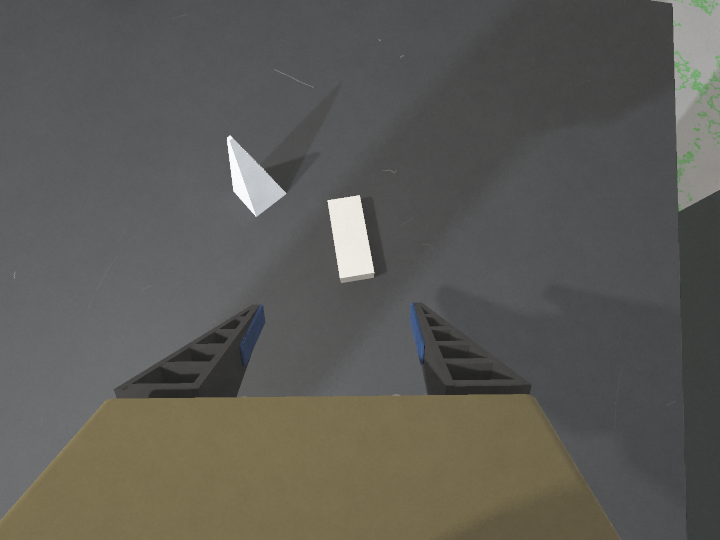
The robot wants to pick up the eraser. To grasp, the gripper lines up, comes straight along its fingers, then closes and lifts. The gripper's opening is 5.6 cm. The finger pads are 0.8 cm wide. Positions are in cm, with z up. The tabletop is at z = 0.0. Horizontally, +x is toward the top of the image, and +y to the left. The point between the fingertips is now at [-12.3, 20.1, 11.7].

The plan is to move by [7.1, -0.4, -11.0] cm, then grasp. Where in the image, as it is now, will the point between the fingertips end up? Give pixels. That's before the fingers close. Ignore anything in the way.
[354, 242]

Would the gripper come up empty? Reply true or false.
false
